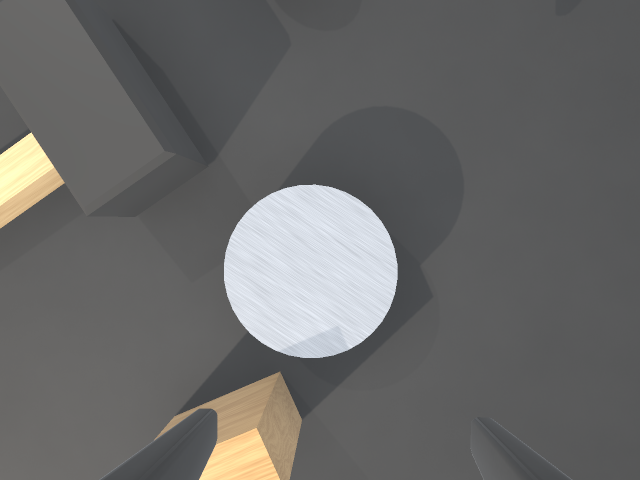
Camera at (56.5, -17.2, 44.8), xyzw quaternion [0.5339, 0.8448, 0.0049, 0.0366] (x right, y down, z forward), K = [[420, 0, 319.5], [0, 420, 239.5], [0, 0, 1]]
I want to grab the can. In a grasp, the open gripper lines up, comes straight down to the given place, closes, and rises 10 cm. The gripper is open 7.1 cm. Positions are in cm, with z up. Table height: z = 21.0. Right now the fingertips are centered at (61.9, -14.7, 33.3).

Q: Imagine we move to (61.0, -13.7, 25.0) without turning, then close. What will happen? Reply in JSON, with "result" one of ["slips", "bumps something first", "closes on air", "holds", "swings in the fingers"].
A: {"result": "closes on air"}

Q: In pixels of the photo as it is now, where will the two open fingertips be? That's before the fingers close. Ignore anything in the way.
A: (294, 336) and (444, 339)

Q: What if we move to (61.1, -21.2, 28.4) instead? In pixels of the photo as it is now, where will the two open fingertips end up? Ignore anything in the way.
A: (116, 280) and (291, 283)

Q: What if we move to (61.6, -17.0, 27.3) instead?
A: (213, 327) and (380, 331)
